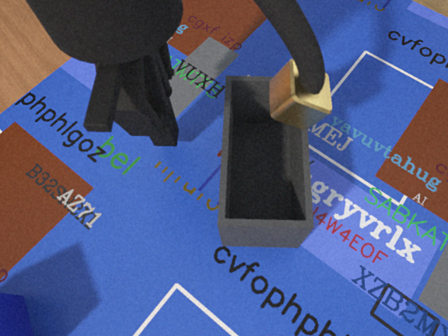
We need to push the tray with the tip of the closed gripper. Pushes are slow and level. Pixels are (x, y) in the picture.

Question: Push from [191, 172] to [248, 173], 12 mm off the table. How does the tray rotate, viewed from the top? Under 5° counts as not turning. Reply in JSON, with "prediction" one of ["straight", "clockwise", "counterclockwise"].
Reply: {"prediction": "straight"}
